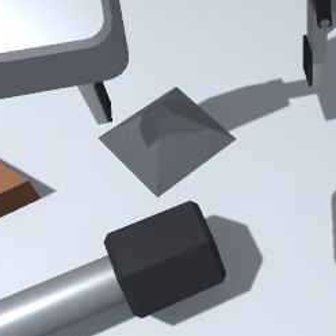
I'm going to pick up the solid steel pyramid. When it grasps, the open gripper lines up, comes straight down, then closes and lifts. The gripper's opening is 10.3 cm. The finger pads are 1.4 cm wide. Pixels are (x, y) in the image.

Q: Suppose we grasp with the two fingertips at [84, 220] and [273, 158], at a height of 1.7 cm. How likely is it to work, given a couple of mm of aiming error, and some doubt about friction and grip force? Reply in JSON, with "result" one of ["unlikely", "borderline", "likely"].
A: {"result": "unlikely"}
